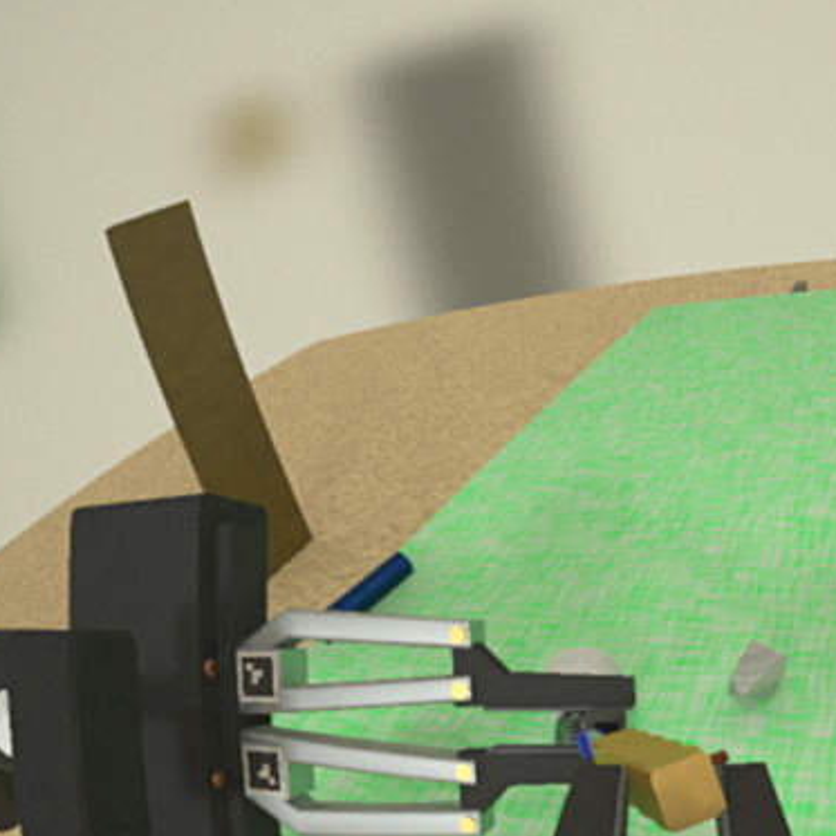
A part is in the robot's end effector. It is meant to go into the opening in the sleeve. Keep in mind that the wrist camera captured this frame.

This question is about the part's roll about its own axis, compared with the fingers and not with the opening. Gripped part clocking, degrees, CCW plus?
+18°
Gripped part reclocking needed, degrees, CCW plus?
-18°
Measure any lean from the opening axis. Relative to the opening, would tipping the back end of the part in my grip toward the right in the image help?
No
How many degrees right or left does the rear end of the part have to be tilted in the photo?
10° left.
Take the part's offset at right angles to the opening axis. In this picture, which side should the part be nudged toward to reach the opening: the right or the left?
It should be nudged toward the right.
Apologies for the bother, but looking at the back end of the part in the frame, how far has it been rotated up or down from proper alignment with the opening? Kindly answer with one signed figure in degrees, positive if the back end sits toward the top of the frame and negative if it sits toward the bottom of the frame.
+3°
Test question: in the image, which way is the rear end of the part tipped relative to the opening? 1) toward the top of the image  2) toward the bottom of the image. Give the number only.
1
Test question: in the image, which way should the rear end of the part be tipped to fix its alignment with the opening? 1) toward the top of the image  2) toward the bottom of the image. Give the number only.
2
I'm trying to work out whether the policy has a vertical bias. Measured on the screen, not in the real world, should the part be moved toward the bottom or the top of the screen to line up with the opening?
Top
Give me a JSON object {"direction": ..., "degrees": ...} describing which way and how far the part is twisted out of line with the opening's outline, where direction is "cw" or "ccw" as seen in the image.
{"direction": "ccw", "degrees": 16}
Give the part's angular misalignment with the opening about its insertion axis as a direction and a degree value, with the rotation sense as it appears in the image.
anticlockwise 16 deg
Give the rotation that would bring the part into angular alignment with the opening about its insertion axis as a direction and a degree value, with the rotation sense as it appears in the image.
clockwise 16 deg
